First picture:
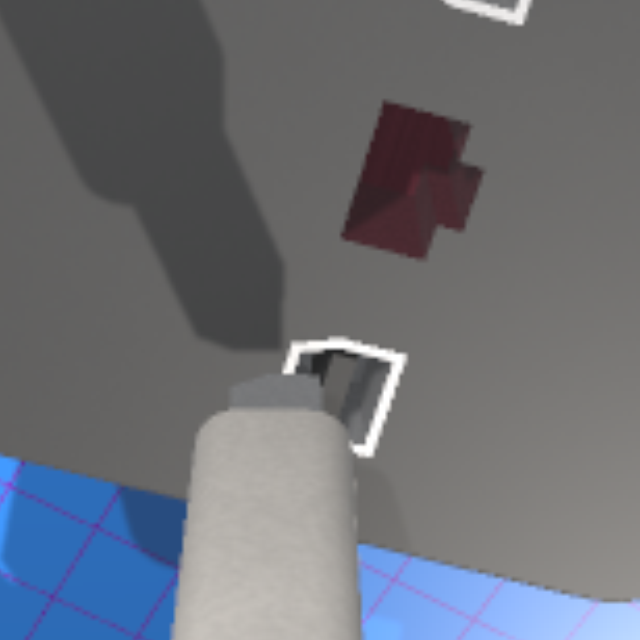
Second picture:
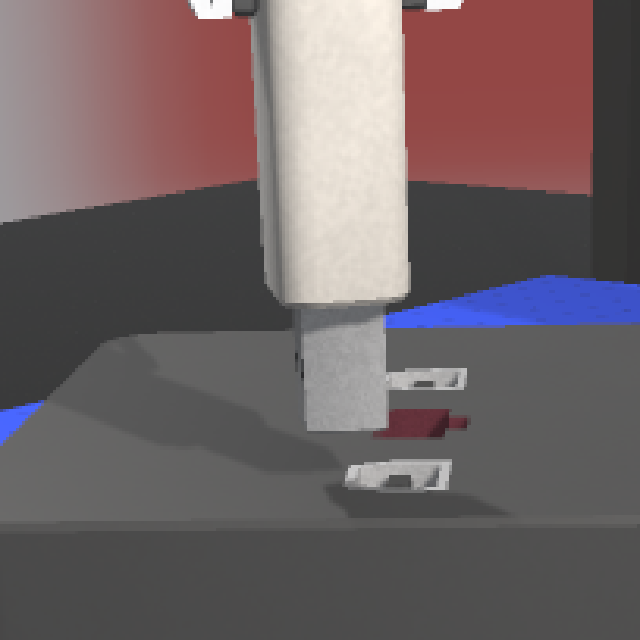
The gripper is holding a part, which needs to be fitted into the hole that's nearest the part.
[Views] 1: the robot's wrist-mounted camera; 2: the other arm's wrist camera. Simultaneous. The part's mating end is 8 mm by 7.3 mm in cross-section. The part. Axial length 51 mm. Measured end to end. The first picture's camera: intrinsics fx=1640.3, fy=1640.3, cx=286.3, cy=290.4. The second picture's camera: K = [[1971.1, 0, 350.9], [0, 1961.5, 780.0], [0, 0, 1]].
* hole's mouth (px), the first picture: [334, 393]
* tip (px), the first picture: [275, 416]
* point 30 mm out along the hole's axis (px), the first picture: [342, 596]
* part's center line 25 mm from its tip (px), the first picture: [270, 591]
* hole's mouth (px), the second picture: [397, 476]
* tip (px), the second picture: [341, 423]
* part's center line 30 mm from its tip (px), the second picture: [327, 83]
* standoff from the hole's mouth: 5.3 mm
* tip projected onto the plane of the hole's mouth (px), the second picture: [344, 478]
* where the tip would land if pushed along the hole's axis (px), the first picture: [276, 386]

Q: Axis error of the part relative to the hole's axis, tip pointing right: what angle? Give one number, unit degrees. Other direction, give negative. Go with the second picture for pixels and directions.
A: 0

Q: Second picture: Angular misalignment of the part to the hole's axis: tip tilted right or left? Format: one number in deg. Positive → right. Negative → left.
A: 0

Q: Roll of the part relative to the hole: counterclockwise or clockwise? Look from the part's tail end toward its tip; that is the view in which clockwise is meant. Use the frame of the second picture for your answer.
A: counterclockwise
